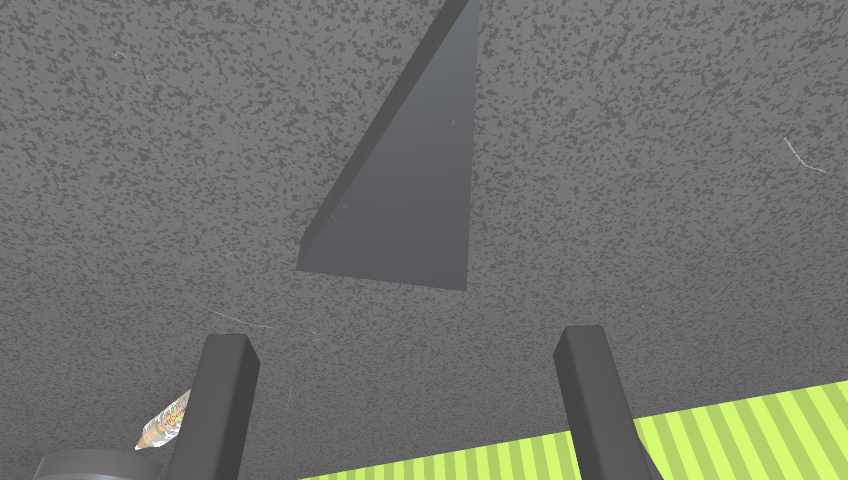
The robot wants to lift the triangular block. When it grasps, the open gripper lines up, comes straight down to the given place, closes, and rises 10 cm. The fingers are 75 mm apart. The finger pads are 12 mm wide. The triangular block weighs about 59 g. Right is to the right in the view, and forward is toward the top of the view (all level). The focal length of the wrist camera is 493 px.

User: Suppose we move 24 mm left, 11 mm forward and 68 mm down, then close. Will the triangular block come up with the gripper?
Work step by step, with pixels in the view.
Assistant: Open fingertips: (211, 143) and (446, 140)
Their height above the table: 4 mm
Way in: a finger hits the triangular block at (450, 180).
Answer: No.

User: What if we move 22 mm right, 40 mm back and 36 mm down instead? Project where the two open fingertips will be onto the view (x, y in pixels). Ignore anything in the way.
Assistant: (365, 312) and (573, 308)

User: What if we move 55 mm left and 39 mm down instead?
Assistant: (92, 236) and (347, 231)
